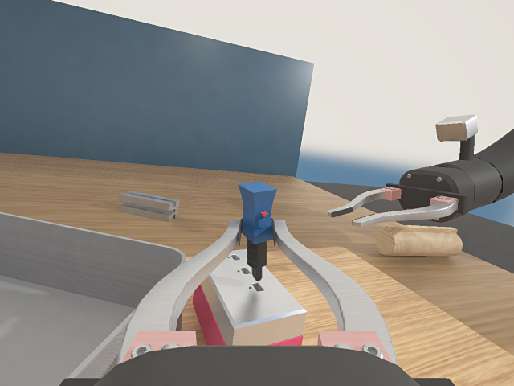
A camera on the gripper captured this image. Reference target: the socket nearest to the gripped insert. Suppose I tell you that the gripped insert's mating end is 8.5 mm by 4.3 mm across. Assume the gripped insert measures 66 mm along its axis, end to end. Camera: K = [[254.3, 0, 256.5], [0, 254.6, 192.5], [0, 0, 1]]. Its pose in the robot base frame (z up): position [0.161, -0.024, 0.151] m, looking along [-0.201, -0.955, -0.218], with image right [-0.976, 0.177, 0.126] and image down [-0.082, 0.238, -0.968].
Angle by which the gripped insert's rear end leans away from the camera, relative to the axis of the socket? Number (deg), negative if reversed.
-4

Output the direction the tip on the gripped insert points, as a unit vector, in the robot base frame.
[-0.14, -0.04, -0.99]

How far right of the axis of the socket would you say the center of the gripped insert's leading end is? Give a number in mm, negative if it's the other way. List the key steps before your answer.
Tip at x=256, y=278, socket at x=257, y=286
Gap along the axis ≈ 5.8 mm
Pushed straight in, it lands at x=255, y=286
Its miss has a component of 2.1 px left
Scale that way ≈ 1.44 px/mm
Offset = 2.1 / 1.44 = 1.5 mm
Answer: -1.5

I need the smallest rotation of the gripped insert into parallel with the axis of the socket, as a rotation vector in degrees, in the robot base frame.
[2, -8, 0]

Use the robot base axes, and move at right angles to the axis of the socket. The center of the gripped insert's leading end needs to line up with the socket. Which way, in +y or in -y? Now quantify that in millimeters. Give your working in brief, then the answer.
Move right ≈ 1.5 mm, along [-0.97, 0.26, 0.00]
Move away from the camera ≈ -0.4 mm, along [-0.26, -0.97, 0.00]
y: 1.5 × 0.26 + -0.4 × -0.97 = 0.8 mm
Answer: +y, 0.8 mm

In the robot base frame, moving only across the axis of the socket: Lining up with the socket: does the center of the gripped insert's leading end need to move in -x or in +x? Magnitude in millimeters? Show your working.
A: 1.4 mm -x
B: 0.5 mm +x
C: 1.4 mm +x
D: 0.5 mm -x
Move right ≈ 1.5 mm, along [-0.97, 0.26, 0.00]
Move away from the camera ≈ -0.4 mm, along [-0.26, -0.97, 0.00]
x: 1.5 × -0.97 + -0.4 × -0.26 = -1.4 mm
Answer: A

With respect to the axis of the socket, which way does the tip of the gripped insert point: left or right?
right

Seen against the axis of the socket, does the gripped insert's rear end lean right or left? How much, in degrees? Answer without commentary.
left, 7 degrees

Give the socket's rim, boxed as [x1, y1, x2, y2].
[251, 282, 264, 291]

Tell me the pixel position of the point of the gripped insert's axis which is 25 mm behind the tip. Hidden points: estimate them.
x=256, y=246

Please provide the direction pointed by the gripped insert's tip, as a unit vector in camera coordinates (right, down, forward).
[0.00, 0.96, 0.28]

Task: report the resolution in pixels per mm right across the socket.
1.4

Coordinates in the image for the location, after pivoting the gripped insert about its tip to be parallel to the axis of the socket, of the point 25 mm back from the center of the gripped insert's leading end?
x=261, y=245
